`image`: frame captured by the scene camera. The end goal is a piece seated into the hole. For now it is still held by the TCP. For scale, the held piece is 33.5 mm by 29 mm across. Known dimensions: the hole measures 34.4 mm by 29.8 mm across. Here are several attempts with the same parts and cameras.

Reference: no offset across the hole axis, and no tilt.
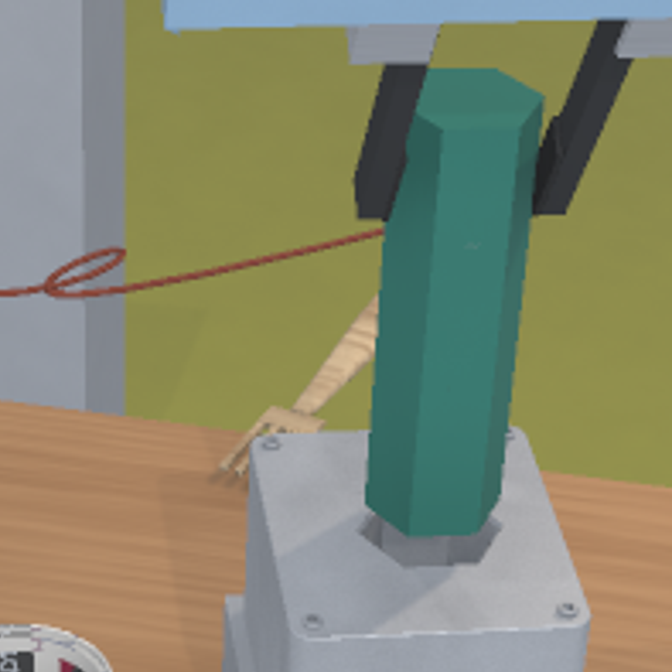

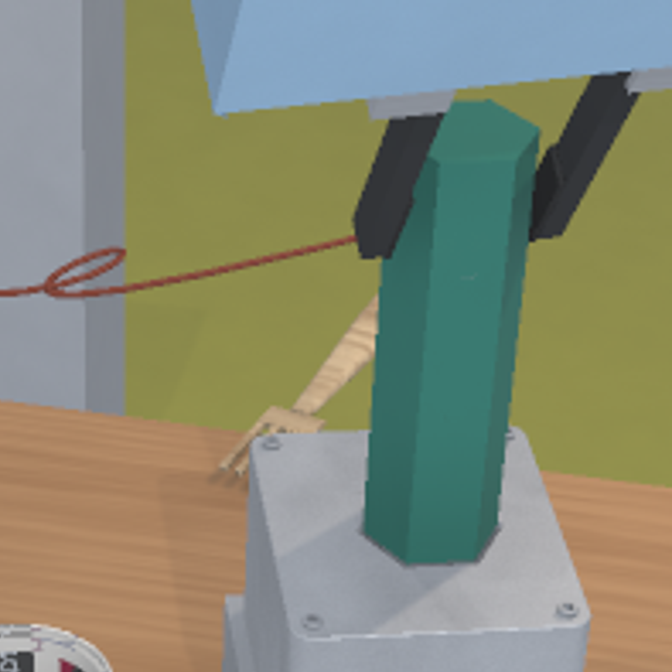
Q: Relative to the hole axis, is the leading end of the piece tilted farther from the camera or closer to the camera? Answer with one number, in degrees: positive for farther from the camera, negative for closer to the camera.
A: 0
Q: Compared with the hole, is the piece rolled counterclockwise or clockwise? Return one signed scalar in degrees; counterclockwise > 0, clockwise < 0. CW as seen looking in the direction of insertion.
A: 0

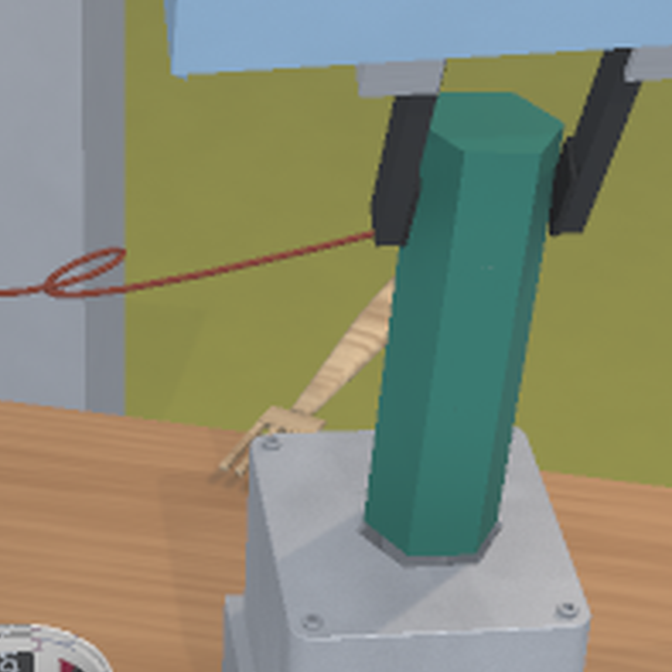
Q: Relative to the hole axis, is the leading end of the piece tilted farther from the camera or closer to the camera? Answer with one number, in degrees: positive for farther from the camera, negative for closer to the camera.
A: -1
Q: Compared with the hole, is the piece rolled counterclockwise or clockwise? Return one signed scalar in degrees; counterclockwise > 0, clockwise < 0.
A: 0

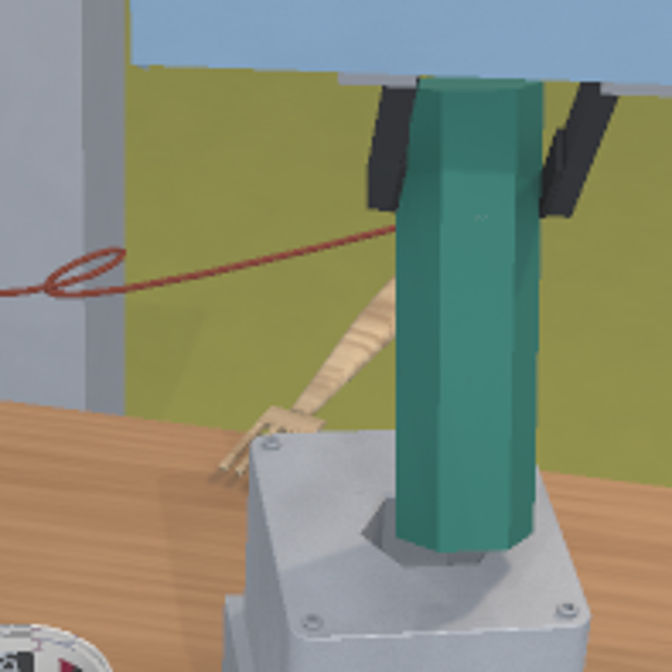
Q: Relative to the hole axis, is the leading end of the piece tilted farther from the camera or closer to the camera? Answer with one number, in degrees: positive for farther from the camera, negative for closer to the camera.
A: -19
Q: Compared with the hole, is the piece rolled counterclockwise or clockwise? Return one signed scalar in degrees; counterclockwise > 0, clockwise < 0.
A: -3

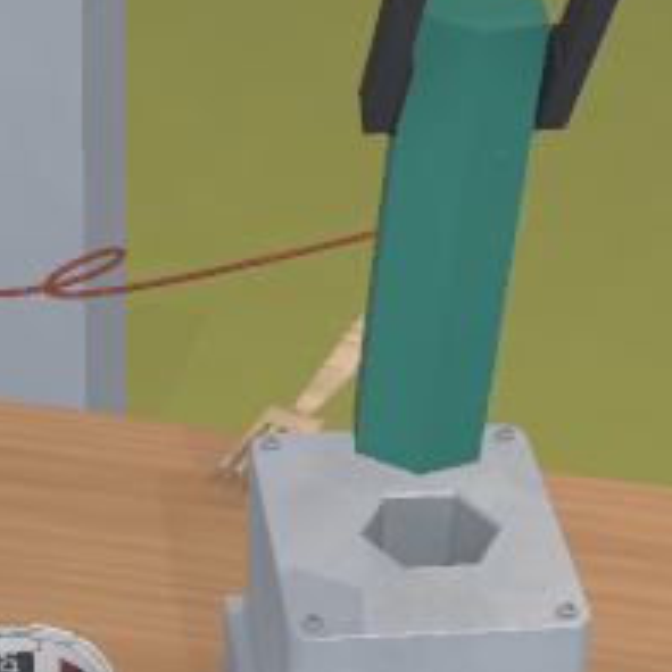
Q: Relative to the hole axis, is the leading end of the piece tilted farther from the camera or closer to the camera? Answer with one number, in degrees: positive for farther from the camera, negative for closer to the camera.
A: -4
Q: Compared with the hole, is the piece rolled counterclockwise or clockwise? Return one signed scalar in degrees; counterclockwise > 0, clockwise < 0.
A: +24

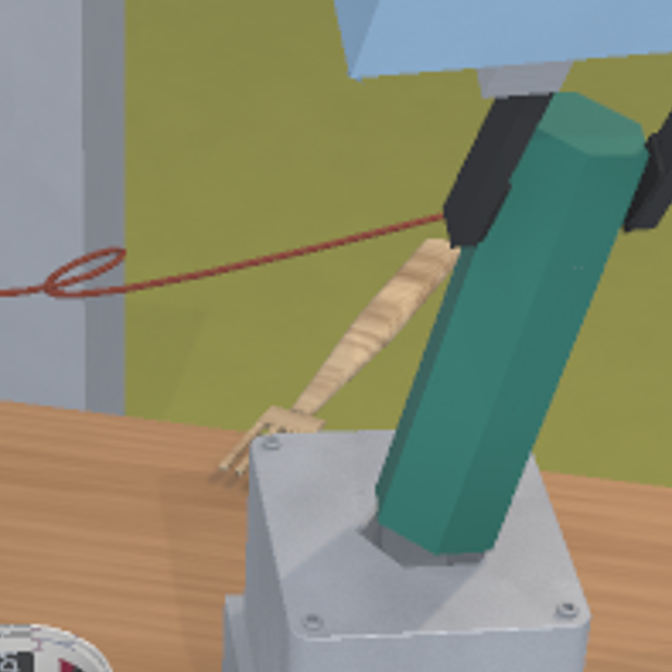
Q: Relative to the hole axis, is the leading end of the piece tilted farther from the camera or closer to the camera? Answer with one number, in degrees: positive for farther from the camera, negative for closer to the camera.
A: -4
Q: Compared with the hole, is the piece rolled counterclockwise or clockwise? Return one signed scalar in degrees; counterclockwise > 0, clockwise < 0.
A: +22

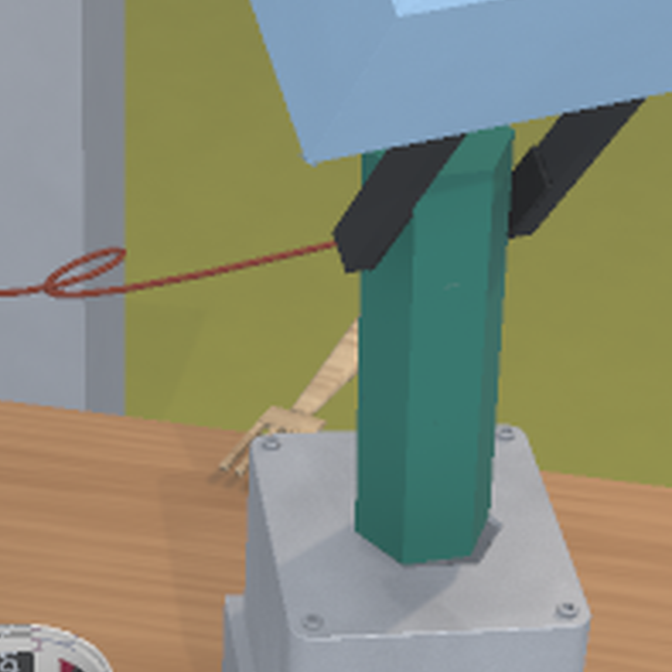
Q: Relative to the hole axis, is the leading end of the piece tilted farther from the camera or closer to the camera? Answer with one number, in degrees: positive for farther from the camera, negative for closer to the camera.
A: +5
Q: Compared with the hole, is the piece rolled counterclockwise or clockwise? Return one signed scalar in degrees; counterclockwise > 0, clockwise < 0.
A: +4

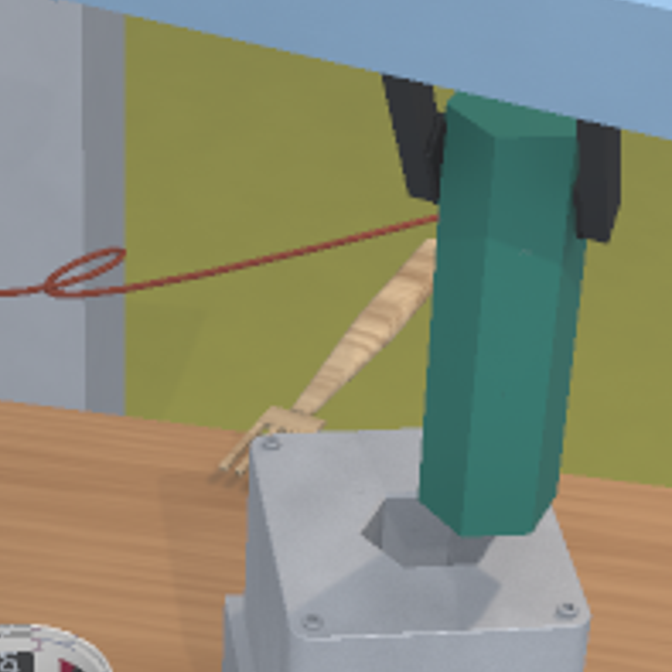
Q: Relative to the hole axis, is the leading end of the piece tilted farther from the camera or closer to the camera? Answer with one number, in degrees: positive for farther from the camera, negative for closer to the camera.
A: +4
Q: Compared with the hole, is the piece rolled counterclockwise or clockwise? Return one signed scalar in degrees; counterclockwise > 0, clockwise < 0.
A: -2
